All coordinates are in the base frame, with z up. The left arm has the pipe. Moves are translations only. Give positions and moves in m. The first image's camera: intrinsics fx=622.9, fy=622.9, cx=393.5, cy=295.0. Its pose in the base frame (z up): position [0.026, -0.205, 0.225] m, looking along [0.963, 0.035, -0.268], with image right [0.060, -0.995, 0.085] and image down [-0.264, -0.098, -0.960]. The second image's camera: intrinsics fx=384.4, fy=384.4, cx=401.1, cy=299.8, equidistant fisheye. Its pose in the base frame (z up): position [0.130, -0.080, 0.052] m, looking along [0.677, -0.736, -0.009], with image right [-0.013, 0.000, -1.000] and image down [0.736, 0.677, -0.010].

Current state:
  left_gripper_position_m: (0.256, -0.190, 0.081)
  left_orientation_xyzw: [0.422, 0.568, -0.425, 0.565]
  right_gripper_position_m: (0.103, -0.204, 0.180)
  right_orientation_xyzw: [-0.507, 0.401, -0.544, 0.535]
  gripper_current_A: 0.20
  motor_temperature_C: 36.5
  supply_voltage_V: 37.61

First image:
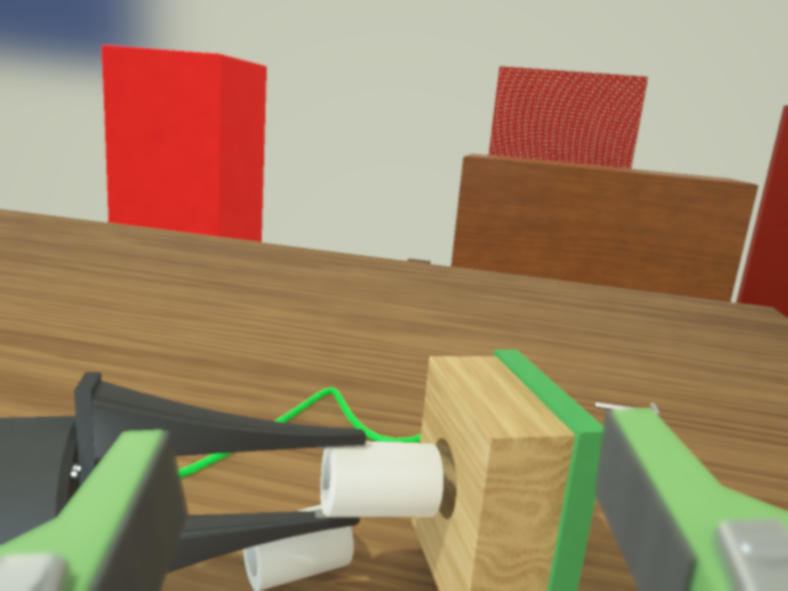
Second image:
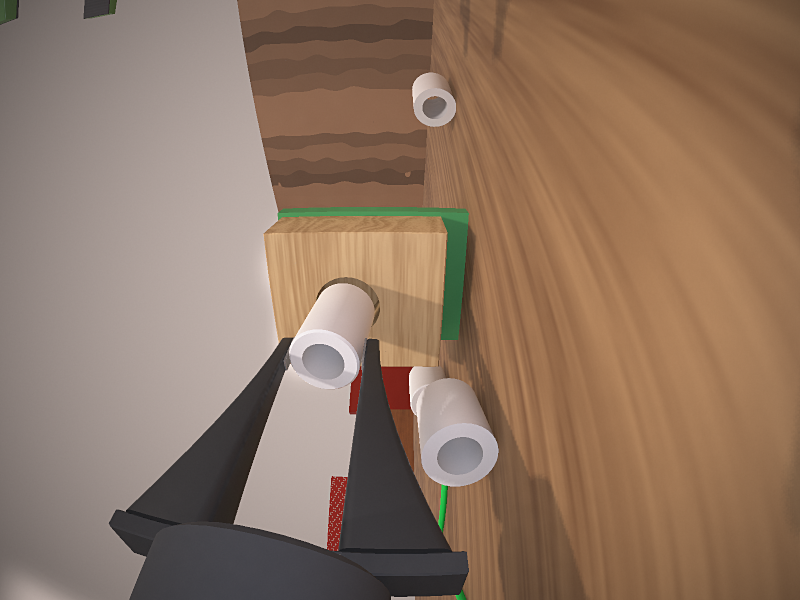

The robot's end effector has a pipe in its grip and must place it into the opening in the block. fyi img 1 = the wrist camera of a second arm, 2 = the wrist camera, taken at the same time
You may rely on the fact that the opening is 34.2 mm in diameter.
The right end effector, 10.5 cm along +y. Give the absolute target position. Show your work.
Now at (0.103, -0.204, 0.180)
Move by (0.000, 0.105, 0.000)
x: 0.103 + 0.000 = 0.103
y: -0.204 + 0.105 = -0.099
z: 0.180 + 0.000 = 0.180
=> (0.103, -0.099, 0.180)
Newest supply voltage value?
37.61 V
